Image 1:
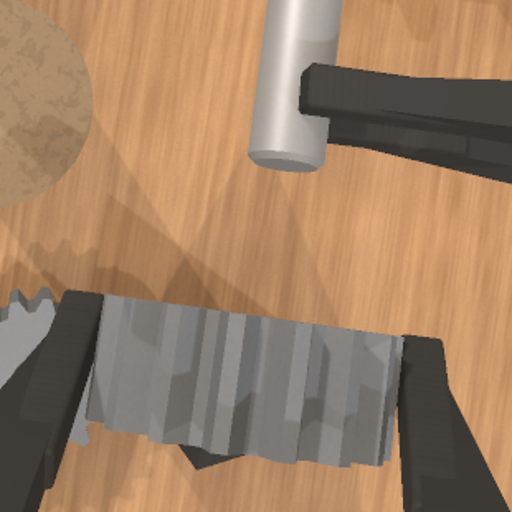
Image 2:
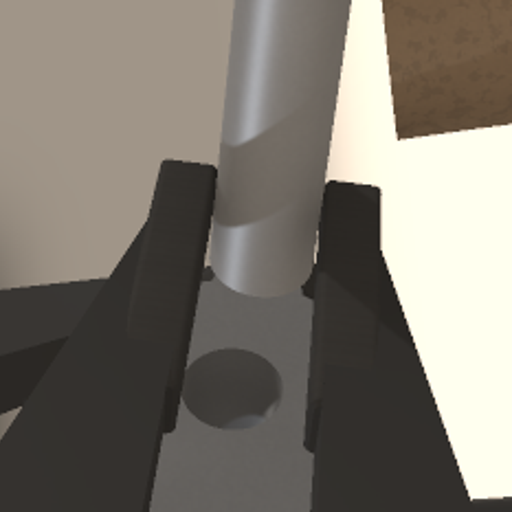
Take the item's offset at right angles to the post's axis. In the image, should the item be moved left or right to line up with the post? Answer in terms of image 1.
Right
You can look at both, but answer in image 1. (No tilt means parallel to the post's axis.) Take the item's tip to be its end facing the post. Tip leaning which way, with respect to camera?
Toward the camera.
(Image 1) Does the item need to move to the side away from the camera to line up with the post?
Yes
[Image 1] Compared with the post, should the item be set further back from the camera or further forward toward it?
Further back
